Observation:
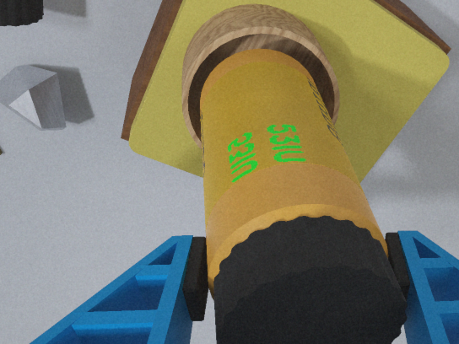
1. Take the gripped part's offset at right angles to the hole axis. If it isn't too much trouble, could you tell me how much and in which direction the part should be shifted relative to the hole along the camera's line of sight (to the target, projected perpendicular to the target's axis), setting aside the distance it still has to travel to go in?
1 mm away from the camera

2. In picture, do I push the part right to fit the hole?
Yes

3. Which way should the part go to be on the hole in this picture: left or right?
right
